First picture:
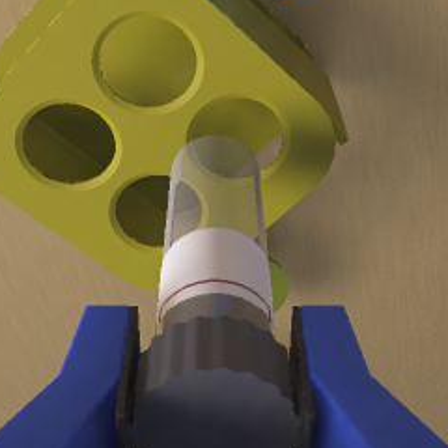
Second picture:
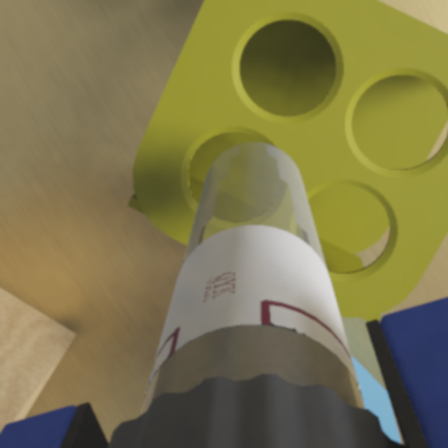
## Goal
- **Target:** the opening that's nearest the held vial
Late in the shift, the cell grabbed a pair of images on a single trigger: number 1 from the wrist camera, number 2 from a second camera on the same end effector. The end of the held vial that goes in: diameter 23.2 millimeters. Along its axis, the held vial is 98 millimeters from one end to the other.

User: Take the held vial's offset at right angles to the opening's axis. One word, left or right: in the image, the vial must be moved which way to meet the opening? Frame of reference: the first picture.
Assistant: right

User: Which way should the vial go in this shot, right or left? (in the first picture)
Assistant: It should go right.

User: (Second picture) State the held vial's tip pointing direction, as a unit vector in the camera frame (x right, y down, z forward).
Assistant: [0.01, -0.22, 0.98]

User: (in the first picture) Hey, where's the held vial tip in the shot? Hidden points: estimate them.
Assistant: (215, 174)

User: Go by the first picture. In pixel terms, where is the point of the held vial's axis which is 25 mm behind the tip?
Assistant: (215, 221)

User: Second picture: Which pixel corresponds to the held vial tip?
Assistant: (253, 188)

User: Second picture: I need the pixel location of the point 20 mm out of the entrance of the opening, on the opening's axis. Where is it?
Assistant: (224, 200)

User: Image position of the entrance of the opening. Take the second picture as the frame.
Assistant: (233, 178)

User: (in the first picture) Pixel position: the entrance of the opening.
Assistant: (238, 141)

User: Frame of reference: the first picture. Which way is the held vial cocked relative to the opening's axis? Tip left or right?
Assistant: right

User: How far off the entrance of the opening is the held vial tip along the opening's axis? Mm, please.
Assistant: 17 mm

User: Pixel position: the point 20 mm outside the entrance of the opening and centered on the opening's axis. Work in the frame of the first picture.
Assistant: (242, 179)

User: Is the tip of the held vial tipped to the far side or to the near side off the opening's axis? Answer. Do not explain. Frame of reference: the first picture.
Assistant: far side

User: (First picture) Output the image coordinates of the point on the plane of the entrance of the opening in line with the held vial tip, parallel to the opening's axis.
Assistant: (213, 142)

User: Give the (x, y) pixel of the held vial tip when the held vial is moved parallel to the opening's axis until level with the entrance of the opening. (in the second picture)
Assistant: (257, 170)

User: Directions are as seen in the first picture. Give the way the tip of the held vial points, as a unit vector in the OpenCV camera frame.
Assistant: [-0.02, -0.53, 0.85]

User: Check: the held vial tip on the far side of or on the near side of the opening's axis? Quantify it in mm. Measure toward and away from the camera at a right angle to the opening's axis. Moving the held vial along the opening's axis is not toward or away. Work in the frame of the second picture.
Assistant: near side, 4 mm

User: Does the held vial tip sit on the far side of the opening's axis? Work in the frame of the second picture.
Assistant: no
